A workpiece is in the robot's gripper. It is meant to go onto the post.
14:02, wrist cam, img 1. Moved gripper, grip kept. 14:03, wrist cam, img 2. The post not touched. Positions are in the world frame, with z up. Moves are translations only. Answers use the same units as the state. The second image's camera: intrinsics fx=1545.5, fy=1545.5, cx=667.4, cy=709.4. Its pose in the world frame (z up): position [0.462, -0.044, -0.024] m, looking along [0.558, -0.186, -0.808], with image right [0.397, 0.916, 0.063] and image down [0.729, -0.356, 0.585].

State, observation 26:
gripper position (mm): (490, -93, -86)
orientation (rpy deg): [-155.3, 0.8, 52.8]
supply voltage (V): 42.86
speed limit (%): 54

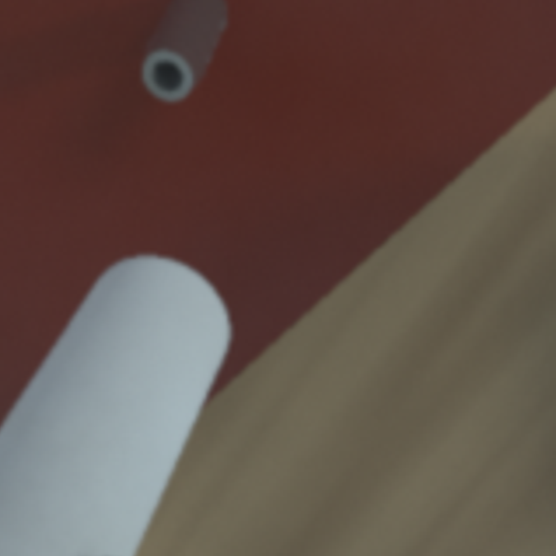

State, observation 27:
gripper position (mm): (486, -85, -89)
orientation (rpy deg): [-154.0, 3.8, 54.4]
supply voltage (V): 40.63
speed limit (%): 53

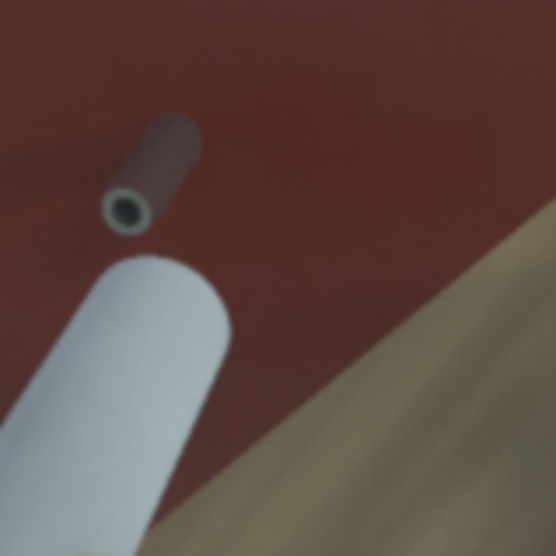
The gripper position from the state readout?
(486, -85, -89)
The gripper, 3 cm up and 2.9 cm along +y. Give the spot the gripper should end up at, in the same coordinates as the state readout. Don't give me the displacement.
(486, -56, -59)
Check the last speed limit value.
53%
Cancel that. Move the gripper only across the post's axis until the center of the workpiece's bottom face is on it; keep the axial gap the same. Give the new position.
(481, -87, -89)
